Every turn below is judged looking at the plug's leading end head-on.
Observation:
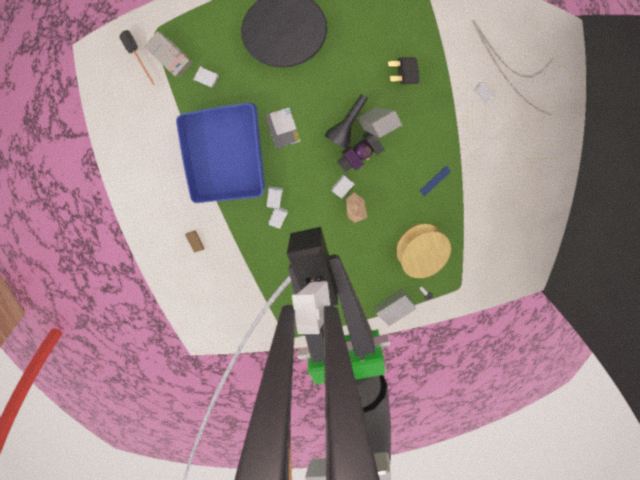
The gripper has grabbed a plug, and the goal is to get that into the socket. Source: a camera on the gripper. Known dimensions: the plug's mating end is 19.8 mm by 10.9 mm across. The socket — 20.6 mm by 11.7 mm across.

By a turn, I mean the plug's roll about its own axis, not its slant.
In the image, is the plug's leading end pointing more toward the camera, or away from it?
Away
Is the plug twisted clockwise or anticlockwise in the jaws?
Clockwise
